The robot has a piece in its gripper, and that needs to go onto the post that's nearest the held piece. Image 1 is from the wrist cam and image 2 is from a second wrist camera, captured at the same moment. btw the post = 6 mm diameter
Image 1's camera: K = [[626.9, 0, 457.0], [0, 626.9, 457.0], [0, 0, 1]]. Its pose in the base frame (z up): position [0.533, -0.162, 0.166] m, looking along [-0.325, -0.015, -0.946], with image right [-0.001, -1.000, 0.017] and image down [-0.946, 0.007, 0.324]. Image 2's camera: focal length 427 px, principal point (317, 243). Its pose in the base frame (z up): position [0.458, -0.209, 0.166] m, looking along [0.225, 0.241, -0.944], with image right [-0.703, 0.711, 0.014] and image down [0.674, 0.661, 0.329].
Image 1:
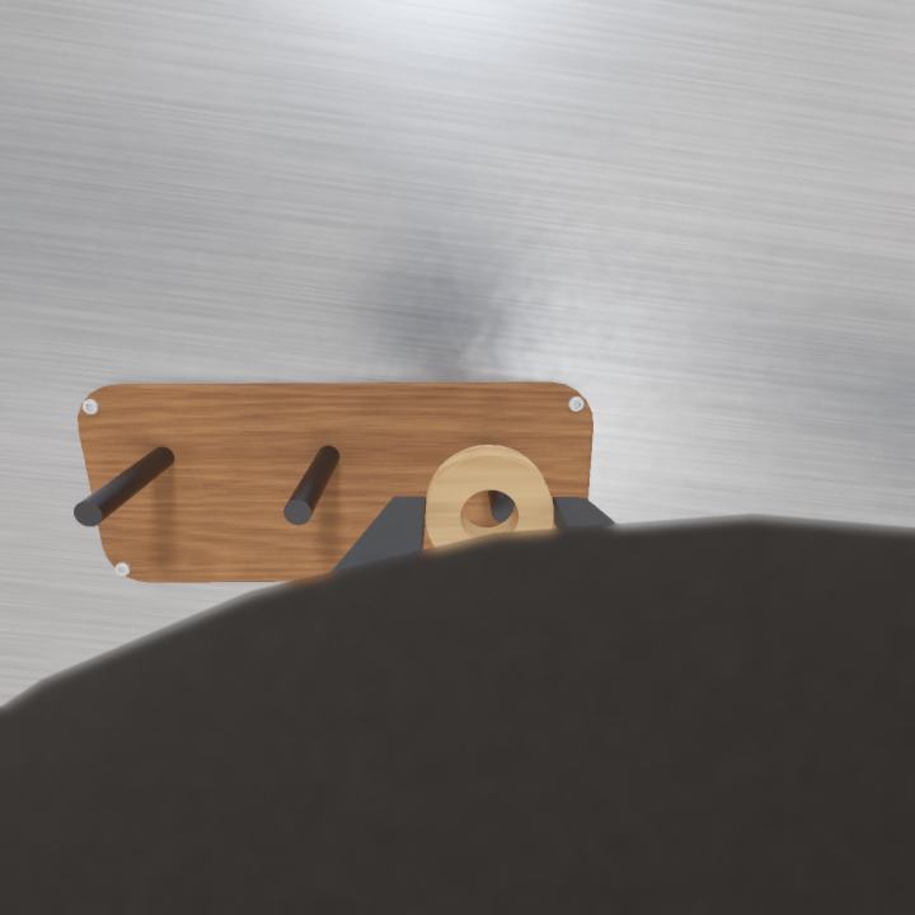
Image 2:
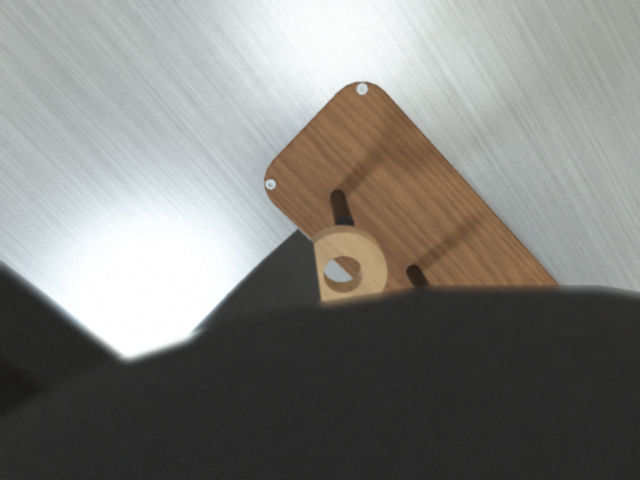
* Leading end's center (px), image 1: (487, 502)
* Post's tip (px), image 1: (504, 510)
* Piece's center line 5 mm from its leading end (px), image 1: (488, 512)
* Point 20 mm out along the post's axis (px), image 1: (514, 554)
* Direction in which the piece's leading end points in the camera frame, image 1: [-0.02, -0.32, 0.95]
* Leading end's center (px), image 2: (341, 264)
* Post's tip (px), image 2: (344, 225)
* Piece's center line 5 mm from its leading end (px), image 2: (342, 271)
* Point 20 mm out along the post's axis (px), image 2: (350, 247)
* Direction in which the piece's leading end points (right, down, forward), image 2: [-0.01, -0.33, 0.94]
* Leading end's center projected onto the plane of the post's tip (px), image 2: (339, 250)
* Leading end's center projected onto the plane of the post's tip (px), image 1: (483, 480)
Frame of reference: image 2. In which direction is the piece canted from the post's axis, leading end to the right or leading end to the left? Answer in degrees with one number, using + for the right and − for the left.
0
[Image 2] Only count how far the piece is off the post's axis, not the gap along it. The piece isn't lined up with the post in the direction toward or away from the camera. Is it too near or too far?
Too far
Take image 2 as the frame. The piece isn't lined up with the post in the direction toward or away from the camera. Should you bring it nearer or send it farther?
Nearer
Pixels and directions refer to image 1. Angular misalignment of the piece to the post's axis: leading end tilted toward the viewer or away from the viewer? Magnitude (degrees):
0°
